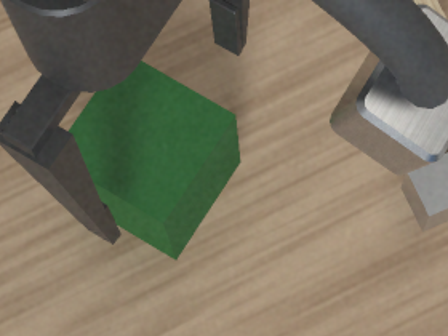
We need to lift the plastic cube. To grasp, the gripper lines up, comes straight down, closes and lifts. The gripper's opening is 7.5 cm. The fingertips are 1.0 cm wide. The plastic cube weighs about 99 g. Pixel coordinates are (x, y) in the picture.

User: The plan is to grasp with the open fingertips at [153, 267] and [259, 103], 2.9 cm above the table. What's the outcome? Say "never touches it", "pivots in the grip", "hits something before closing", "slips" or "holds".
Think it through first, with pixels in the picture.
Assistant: Way in: clear.
The fingers overlap it by 1.9 cm from their tips.
Width at the pads: 4.7 cm
Once gripped, the pads press on it head-on.
Weight: about 99 g
Center of mass: [151, 159], 2.3 cm horizontally from the middle of where it's gripped
The pads can hold that.
Answer: holds
